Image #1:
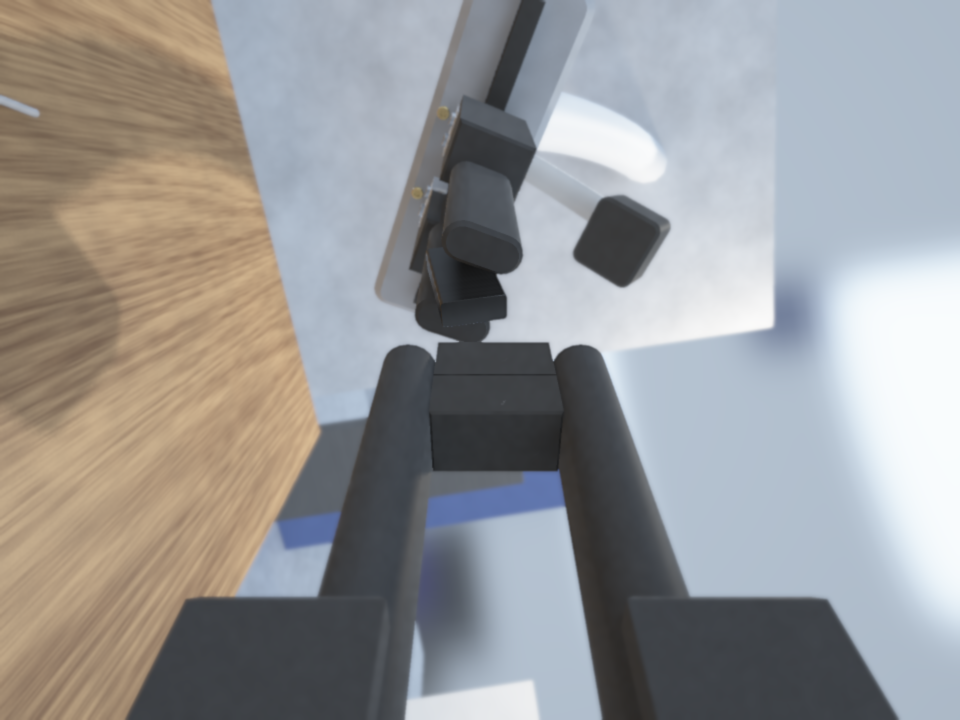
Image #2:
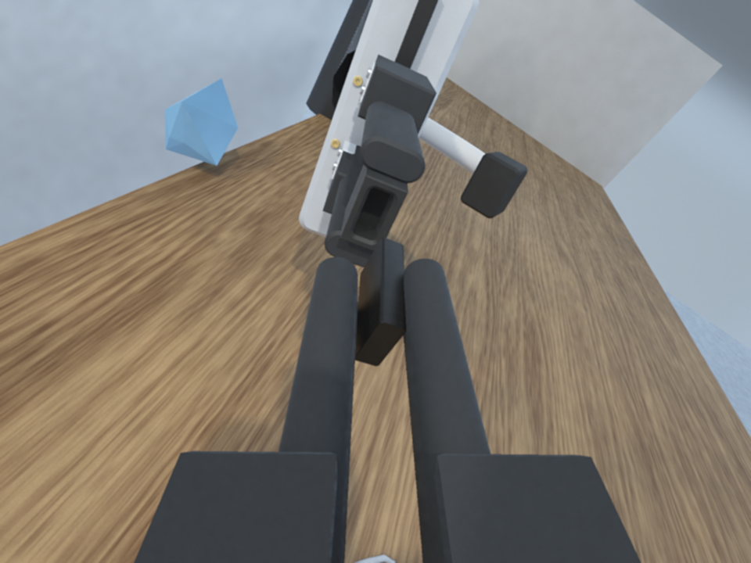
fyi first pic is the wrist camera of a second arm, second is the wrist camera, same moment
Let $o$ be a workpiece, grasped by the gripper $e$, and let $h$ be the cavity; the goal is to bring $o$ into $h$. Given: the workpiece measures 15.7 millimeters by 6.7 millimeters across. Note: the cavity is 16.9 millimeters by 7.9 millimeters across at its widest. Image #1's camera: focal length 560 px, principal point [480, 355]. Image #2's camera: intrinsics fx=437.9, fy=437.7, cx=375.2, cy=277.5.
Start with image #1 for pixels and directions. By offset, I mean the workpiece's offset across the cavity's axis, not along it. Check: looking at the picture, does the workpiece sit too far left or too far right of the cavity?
Too far left
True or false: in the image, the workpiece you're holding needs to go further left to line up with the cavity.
False
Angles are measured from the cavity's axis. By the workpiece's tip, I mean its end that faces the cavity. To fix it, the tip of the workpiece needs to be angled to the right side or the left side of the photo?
It needs to be angled to the left side.
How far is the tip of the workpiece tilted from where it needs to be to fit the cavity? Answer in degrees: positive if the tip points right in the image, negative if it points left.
+11°
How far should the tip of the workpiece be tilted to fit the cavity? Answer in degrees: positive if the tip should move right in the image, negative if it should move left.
-11°
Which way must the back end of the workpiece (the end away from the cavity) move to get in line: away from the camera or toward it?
Away from the camera
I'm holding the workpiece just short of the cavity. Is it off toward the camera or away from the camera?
It's off toward the camera.
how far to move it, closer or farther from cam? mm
farther, 4.6 mm
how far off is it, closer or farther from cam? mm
closer, 4.6 mm
